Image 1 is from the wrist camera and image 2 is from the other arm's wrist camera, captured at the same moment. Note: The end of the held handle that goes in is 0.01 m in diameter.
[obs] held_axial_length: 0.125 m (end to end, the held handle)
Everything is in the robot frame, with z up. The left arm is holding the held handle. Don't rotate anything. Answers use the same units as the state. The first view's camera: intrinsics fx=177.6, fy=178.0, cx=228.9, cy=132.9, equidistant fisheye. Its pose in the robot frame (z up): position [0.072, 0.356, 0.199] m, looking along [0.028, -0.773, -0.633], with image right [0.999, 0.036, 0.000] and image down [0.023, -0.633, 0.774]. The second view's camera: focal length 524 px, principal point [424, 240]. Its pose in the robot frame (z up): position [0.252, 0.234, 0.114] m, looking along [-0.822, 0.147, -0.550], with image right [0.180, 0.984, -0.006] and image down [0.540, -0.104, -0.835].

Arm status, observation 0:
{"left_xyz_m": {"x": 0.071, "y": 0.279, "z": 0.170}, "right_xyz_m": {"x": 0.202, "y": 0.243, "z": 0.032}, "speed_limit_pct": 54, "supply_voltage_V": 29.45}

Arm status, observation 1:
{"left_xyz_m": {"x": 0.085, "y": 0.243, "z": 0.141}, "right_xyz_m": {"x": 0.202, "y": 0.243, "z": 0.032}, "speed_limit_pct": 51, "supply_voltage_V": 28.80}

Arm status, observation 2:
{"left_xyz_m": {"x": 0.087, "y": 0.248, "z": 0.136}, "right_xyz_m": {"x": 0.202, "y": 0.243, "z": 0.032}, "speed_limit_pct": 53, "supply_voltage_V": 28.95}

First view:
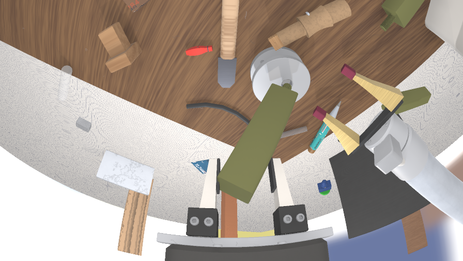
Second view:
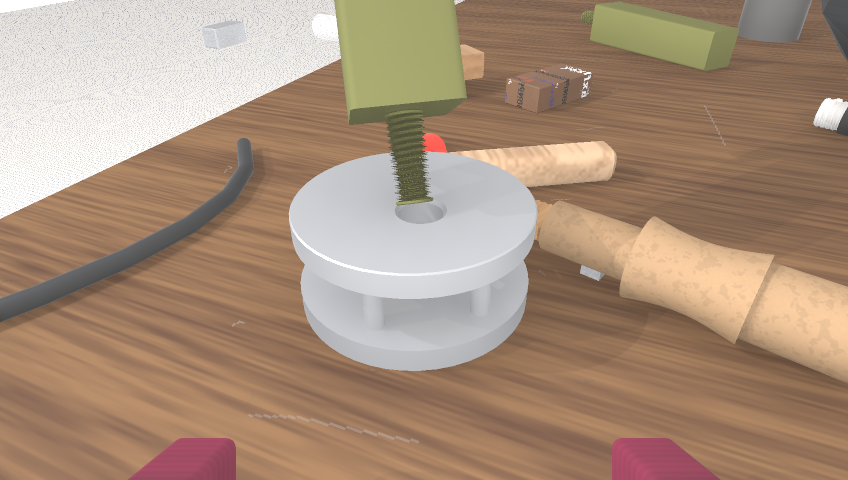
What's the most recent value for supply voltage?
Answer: 28.95 V
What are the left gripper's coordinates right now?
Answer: {"x": 0.087, "y": 0.248, "z": 0.136}
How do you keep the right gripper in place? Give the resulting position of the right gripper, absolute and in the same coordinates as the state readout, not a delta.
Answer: {"x": 0.202, "y": 0.243, "z": 0.032}
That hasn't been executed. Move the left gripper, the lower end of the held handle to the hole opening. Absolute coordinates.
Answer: {"x": 0.087, "y": 0.250, "z": 0.134}
